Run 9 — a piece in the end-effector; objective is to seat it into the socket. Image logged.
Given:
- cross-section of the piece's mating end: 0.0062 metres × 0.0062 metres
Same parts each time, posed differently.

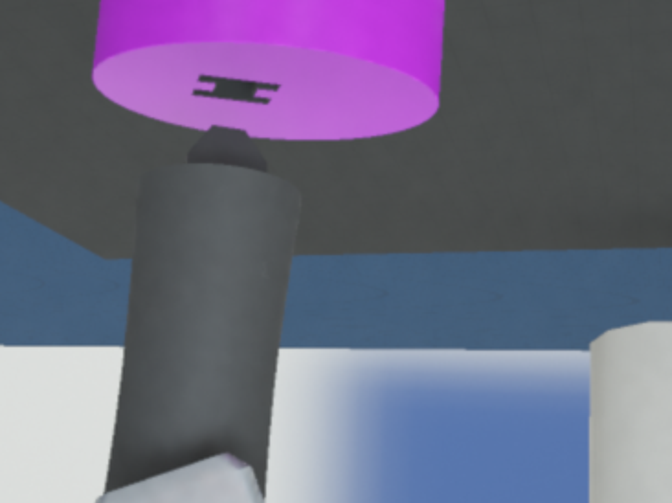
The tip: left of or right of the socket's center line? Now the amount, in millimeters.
left, 0.4 mm

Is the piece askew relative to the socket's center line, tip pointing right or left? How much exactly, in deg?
right, 1°

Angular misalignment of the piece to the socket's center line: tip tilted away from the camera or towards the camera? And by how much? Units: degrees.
away, 5°

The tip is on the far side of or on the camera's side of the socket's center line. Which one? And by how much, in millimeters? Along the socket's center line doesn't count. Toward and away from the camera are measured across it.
camera's side, 6.0 mm

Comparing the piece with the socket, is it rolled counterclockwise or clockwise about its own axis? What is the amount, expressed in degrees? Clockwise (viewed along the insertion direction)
clockwise, 1°

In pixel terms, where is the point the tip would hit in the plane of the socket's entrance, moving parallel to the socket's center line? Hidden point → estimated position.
(231, 69)

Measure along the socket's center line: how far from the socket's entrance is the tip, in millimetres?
5.2 mm

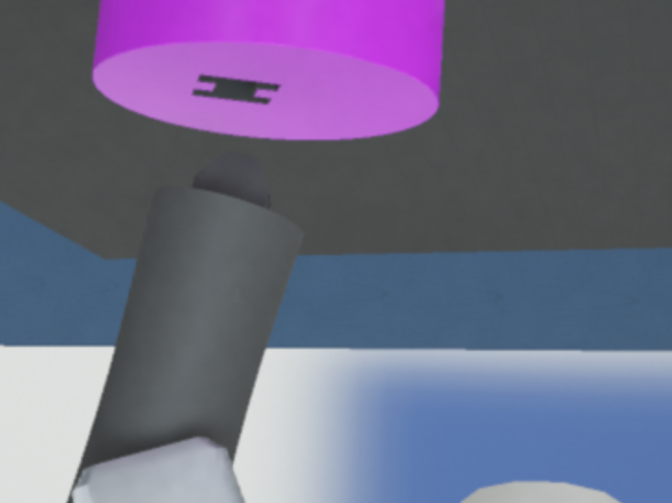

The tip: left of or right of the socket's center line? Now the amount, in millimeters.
right, 1.3 mm

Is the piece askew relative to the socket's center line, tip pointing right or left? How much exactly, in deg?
right, 11°

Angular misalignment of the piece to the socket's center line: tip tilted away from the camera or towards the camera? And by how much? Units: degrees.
away, 2°

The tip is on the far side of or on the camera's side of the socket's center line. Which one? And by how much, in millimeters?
camera's side, 1.5 mm

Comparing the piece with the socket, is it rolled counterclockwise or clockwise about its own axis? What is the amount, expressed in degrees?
counterclockwise, 12°

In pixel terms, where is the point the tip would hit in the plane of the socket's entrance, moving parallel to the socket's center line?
(250, 86)

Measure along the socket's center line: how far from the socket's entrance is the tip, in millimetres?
6.3 mm

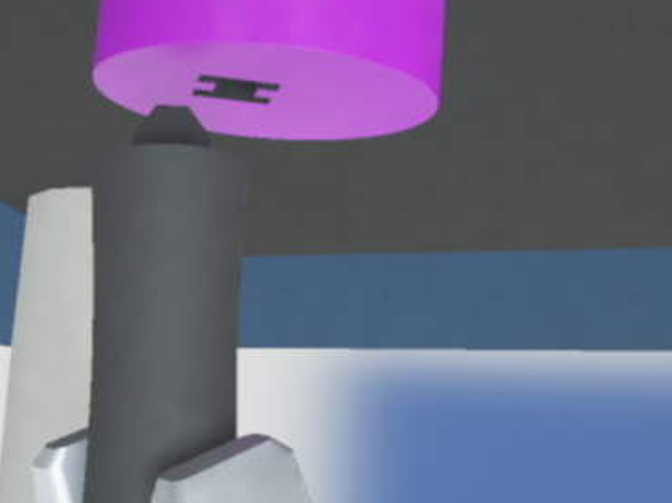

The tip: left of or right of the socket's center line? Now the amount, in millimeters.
left, 5.3 mm

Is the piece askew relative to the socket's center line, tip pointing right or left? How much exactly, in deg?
left, 4°

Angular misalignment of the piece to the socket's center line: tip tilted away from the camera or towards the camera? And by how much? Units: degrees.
away, 2°

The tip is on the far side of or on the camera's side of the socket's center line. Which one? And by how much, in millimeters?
camera's side, 2.0 mm

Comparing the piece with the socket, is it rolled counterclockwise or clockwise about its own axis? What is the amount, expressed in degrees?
counterclockwise, 2°

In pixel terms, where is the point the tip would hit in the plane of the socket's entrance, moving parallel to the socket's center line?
(174, 77)

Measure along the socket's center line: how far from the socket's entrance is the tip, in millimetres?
2.8 mm
